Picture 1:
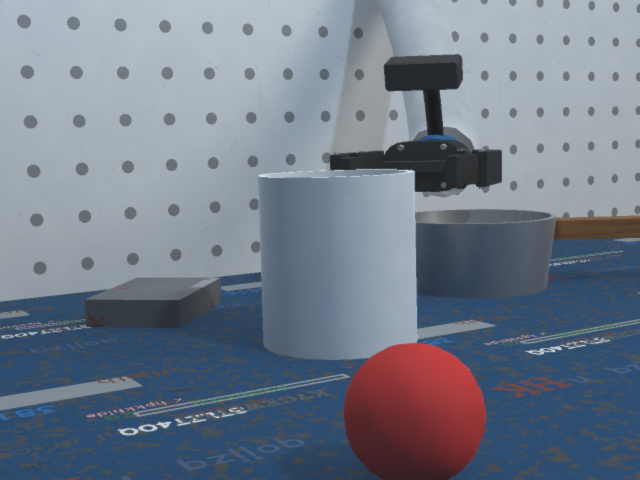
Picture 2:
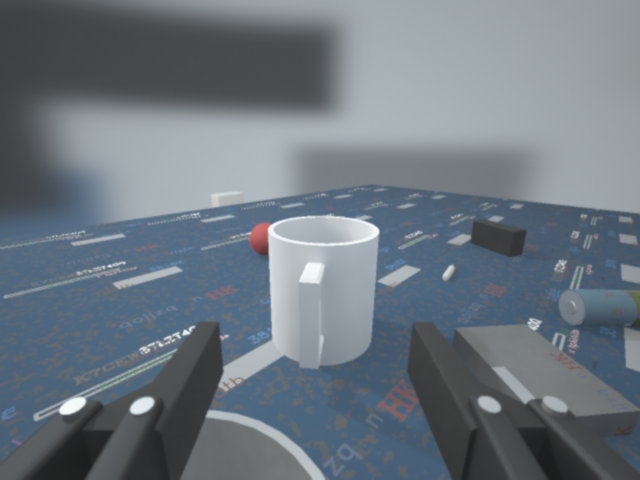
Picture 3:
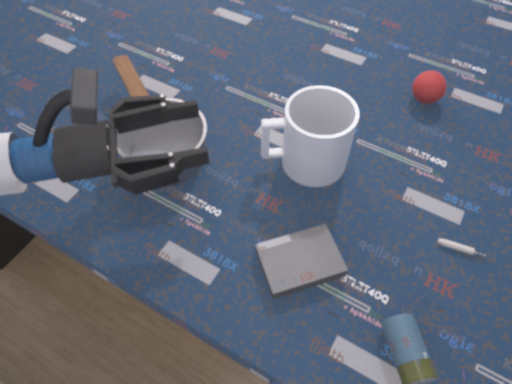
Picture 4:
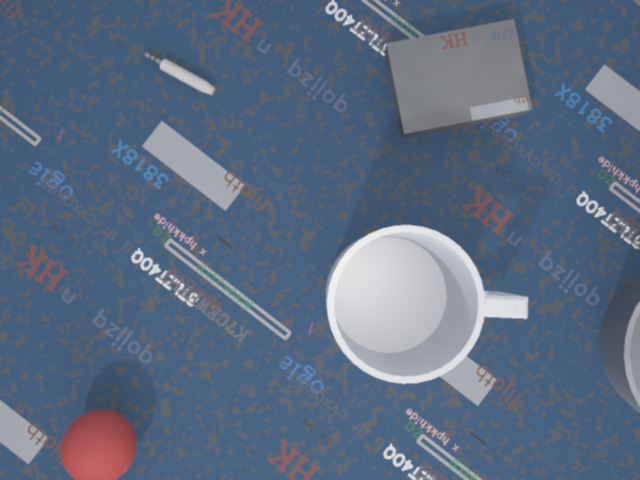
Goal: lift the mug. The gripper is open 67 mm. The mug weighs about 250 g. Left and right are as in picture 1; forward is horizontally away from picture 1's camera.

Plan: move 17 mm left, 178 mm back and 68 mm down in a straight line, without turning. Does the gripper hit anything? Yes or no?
Yes
